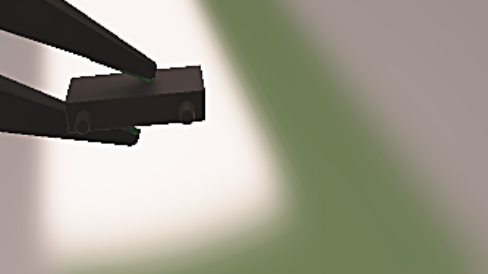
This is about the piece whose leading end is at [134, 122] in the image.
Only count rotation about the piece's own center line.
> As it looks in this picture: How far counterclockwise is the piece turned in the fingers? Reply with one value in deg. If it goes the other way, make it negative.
19
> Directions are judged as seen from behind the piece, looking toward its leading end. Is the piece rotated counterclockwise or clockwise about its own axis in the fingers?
clockwise
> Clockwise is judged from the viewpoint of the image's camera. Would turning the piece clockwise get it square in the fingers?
yes
